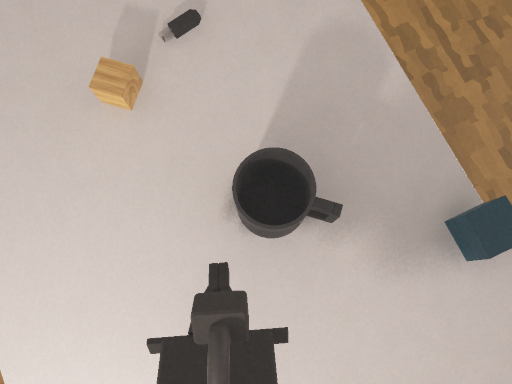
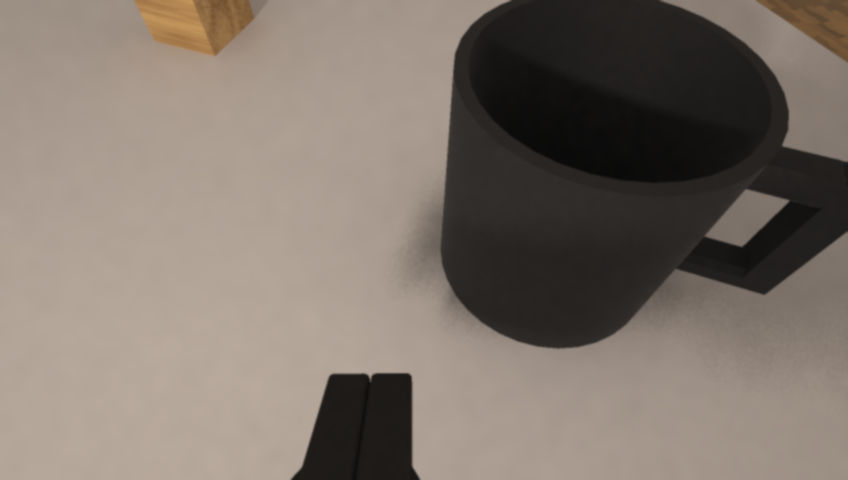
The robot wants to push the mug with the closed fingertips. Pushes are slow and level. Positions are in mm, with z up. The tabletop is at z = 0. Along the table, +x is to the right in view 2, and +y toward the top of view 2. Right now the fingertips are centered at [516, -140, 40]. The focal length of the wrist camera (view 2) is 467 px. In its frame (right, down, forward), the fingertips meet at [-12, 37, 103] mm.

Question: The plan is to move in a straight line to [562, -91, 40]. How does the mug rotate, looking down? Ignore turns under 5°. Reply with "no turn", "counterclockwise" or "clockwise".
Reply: no turn
